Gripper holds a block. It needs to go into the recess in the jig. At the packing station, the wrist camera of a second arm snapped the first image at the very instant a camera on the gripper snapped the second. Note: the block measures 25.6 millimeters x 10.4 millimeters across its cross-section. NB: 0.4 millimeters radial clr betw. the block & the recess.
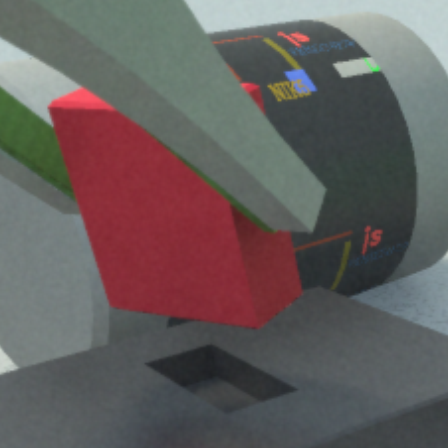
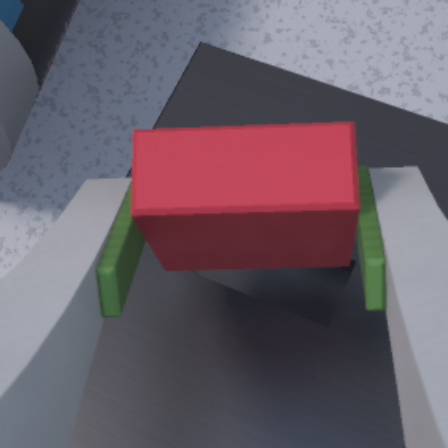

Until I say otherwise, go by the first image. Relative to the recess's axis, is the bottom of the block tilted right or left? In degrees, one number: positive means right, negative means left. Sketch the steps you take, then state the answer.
Bottom at (206, 303)
20 mm back along its center line: (169, 164)
If it were straight, that would be at (182, 157)
The difference has a component of 13.2 px left
At about 7.89 px/mm, that's 13.2 / 7.89 = 1.7 mm
Its back end leans asin(1.7 / 20) = 5° that way, so its bottom points right
So: 5

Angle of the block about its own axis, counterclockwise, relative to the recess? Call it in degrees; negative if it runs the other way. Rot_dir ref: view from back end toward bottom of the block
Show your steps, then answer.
Across its bottom, its midline runs from (138, 294) to (278, 313)
Matched to the recess, that would run from (167, 280) to (249, 330)
So it's rolled about 25° counterclockwise
So: 25

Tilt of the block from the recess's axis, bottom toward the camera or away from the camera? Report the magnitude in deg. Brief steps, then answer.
If it were straight, the block would be seen about 73° from end-on
It's seen about 66° from end-on
Its back end leans 73 - 66 = 7° toward the camera, so its bottom points away from the camera
So: 7° away

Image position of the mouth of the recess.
(218, 376)

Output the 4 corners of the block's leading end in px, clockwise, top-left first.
(117, 309), (159, 281), (297, 298), (258, 329)

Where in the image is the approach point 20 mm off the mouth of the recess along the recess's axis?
(195, 238)

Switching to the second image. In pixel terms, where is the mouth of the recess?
(261, 261)

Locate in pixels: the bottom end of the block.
(256, 233)

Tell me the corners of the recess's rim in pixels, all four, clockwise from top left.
(198, 200), (356, 261), (328, 327), (167, 261)

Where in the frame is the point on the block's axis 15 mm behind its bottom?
(250, 203)

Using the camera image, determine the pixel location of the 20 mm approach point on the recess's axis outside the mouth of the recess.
(251, 205)

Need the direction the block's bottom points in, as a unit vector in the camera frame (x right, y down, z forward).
[0.08, 0.34, 0.94]

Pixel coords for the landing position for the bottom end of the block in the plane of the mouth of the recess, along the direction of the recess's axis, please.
(260, 261)

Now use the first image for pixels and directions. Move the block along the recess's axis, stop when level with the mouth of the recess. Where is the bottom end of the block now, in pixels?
(218, 376)

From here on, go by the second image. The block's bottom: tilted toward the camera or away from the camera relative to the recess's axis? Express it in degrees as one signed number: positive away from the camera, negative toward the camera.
8

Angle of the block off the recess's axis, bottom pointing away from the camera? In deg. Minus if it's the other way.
8
